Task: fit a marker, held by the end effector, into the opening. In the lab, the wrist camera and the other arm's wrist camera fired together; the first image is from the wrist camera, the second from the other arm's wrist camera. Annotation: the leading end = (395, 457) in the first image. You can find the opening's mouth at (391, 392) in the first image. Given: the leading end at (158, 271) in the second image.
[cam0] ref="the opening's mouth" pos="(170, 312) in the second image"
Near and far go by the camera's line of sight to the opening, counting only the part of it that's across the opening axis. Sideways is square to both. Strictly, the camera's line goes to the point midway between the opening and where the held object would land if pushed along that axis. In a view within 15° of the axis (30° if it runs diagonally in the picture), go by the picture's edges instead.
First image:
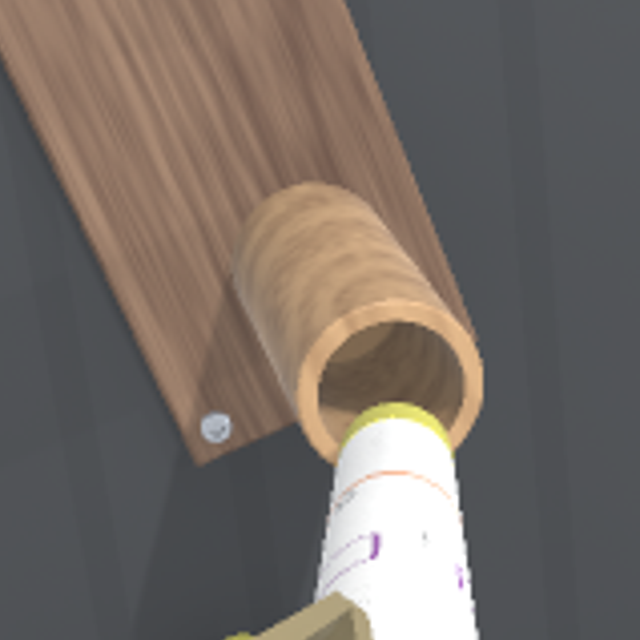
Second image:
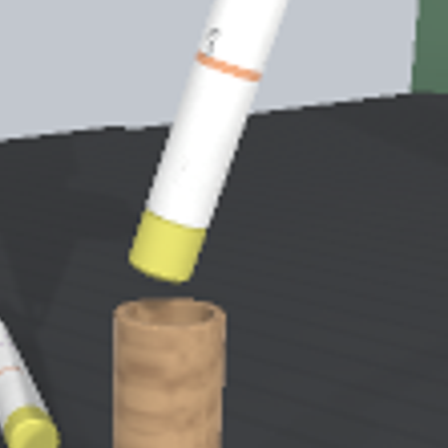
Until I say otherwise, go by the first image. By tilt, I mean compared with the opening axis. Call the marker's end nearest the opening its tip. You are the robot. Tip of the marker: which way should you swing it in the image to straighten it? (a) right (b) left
b

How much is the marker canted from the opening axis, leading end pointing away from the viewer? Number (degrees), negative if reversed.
16.6

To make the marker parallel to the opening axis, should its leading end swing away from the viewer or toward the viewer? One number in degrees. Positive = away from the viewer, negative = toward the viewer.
-16.6

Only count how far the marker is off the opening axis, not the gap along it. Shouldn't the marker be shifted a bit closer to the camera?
Yes

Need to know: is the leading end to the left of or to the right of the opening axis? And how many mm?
left, 3.8 mm

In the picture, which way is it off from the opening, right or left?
left
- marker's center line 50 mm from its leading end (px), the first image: (394, 548)
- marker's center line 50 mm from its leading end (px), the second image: (234, 47)
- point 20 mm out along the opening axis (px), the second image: (172, 221)
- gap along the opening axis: 7.9 mm
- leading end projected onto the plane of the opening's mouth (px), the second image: (157, 306)
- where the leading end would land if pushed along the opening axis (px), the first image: (382, 434)

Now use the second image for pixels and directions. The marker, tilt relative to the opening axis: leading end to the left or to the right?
left

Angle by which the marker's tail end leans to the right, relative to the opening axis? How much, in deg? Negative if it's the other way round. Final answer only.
17.3
